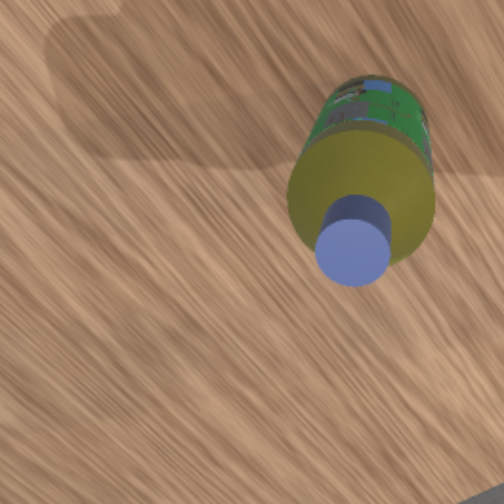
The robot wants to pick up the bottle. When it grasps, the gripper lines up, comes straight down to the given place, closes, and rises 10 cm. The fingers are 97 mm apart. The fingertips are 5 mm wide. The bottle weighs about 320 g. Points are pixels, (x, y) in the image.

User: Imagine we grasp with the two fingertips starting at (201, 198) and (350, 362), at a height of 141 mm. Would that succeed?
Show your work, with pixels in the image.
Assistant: Way in: clear.
Between the pads: nothing. They close 27 mm to the side of it.
Answer: No.
